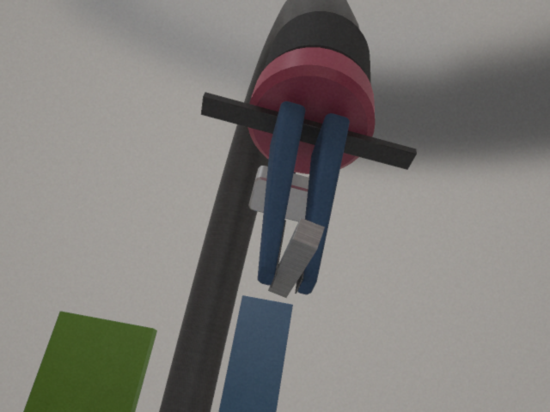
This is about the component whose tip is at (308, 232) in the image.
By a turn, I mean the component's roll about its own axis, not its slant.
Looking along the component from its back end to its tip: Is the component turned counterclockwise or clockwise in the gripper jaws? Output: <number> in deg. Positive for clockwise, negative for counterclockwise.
-8
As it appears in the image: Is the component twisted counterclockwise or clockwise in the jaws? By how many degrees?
clockwise, 8°
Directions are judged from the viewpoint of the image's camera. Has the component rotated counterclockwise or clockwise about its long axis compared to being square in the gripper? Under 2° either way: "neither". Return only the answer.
clockwise
